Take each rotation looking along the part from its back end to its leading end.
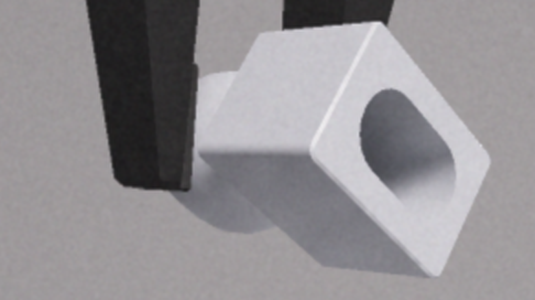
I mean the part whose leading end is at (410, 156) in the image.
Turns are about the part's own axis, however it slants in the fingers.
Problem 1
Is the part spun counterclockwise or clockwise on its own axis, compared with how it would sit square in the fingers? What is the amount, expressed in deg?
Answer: counterclockwise, 30°
